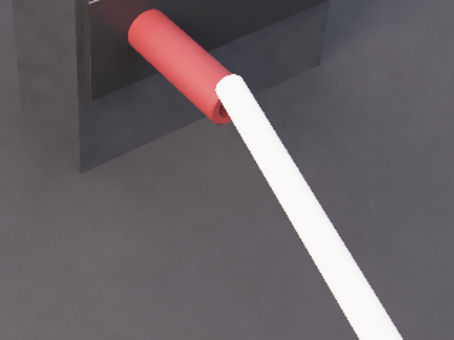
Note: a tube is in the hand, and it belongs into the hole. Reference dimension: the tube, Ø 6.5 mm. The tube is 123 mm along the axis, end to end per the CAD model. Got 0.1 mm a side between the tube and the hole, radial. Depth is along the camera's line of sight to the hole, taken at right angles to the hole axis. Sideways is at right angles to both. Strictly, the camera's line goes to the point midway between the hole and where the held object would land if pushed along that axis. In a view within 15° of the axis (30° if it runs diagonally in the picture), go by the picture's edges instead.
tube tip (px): (229, 86)
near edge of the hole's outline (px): (224, 99)
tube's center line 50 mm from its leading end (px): (327, 250)
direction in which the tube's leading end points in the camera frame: [-0.33, -0.66, 0.67]
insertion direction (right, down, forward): [-0.58, -0.58, 0.57]
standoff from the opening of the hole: 1.0 mm
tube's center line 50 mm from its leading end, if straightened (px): (388, 227)
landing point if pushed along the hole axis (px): (226, 84)

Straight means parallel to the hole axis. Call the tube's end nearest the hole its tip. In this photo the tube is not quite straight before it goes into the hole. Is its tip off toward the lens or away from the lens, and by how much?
Away from the lens, 10°

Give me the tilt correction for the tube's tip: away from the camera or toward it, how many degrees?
Toward the camera, 10°

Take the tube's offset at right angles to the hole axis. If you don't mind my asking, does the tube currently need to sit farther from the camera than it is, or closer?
farther

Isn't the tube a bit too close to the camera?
Yes

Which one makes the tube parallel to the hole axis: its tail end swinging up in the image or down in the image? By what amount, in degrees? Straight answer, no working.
up, 12°

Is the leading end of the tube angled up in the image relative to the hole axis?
yes
